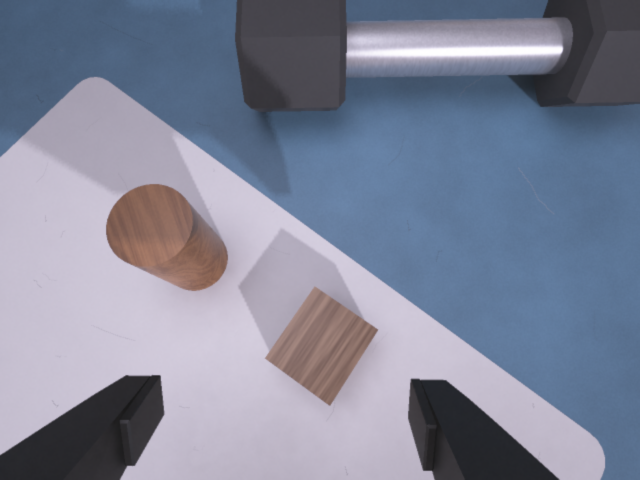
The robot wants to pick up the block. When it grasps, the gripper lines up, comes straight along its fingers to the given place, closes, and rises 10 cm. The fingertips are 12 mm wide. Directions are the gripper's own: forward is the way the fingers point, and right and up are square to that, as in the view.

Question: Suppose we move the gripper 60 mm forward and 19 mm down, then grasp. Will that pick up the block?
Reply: Yes
